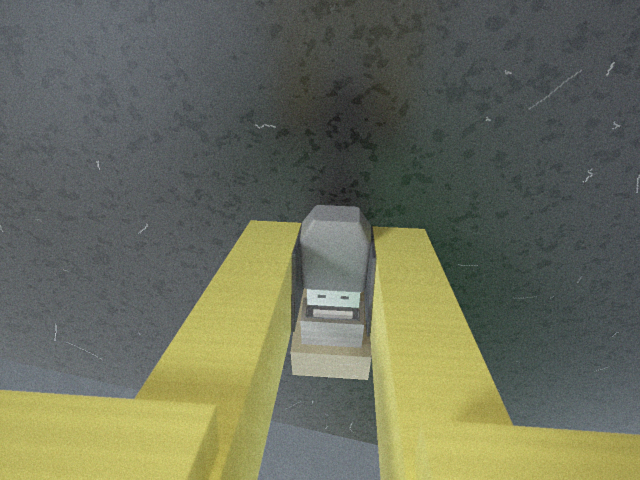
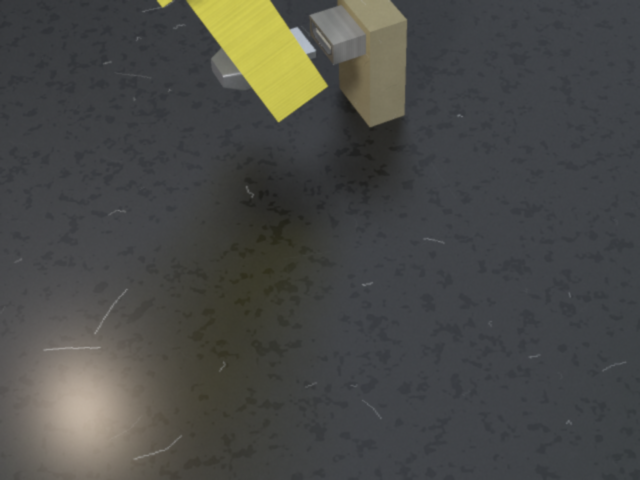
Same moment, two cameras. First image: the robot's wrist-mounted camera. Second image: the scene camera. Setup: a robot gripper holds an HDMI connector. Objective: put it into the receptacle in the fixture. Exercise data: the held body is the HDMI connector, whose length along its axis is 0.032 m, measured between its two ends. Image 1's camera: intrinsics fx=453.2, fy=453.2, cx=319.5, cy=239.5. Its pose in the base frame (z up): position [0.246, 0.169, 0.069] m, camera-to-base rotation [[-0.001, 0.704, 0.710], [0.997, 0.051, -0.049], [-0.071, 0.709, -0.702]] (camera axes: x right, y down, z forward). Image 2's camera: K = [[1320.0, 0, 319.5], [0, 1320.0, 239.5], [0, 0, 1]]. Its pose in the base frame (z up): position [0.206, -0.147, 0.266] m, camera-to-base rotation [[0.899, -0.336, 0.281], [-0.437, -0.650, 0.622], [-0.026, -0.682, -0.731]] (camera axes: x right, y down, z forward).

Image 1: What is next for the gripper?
It's lined up and straight, so guide it straight in.
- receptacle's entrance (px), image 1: (332, 310)
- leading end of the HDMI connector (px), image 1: (333, 300)
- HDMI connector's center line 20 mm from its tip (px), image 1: (335, 250)
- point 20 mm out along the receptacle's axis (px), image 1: (334, 264)
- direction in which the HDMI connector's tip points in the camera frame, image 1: [0.00, 0.70, 0.71]
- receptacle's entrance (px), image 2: (321, 39)
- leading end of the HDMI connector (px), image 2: (307, 44)
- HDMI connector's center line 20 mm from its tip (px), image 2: (251, 62)
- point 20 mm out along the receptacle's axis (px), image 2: (266, 57)
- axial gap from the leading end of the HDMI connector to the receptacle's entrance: 5.2 mm
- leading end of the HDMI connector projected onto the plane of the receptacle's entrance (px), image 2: (321, 39)
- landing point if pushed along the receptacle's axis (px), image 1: (333, 311)

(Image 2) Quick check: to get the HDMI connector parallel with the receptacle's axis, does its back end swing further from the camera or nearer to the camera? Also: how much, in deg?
0°

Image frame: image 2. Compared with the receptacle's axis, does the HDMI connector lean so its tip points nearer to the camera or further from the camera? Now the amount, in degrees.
0°
